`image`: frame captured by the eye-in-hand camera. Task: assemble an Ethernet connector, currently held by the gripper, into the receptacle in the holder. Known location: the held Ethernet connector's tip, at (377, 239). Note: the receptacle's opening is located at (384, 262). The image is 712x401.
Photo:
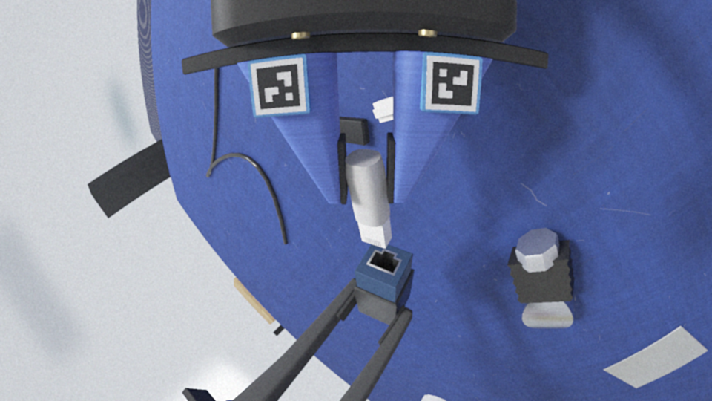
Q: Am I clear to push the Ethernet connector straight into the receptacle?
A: No. Tilt the Ethernet connector's rear end 4 degrees right and 5 degrees to the near side, pivoting on its tip. Shift the Ethernet connector 2.9 mm right and 7.3 mm to the near side. Then guide it straight in.

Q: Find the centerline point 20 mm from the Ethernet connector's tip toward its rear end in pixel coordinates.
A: (371, 207)

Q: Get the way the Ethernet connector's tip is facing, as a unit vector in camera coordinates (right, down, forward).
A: [0.15, 0.75, 0.65]

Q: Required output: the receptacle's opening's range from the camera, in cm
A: 12.7 cm

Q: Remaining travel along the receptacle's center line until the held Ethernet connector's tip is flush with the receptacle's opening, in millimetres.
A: 7.8 mm

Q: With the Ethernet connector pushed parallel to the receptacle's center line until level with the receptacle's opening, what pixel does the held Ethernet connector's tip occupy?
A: (377, 249)
